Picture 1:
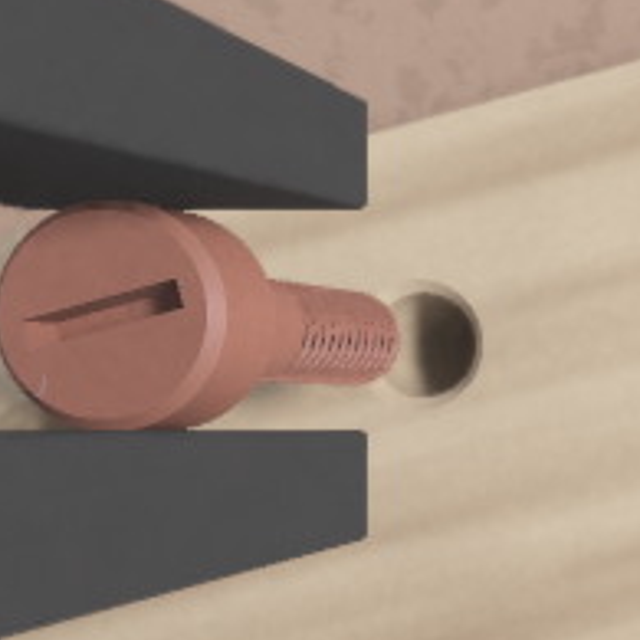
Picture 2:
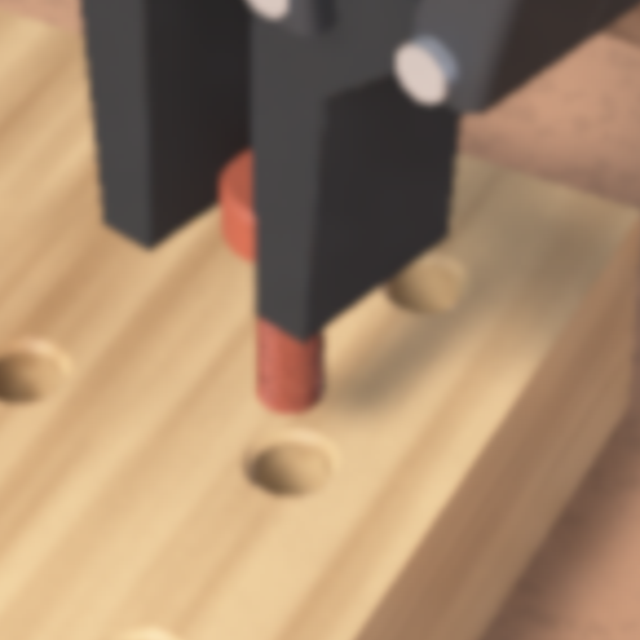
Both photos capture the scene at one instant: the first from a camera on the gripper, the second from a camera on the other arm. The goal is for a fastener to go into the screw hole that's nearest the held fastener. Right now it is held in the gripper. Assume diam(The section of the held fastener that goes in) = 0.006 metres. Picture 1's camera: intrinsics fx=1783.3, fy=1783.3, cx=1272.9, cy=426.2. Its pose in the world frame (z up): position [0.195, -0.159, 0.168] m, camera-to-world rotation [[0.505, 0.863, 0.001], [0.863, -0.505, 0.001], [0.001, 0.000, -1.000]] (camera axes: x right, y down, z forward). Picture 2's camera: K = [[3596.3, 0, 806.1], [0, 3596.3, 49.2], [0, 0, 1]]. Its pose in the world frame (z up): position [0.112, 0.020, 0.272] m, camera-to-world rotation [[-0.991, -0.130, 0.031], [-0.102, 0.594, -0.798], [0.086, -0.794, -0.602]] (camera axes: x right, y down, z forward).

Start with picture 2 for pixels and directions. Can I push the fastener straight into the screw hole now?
Yes. It's lined up and straight, so guide it straight in.
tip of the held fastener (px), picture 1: (355, 338)
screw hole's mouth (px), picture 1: (417, 344)
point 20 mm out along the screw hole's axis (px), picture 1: (244, 327)
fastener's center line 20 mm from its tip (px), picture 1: (152, 319)
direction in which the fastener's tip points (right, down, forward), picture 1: [0.00, 0.00, 1.00]
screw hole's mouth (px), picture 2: (291, 462)
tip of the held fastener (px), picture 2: (291, 393)
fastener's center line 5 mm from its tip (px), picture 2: (290, 350)
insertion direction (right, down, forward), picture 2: [-0.09, 0.79, 0.60]
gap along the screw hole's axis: 8.2 mm
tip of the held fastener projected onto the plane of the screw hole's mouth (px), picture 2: (291, 462)
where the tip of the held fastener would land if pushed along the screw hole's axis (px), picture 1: (418, 344)

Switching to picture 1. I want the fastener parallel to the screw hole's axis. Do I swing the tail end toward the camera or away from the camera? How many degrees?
0 deg
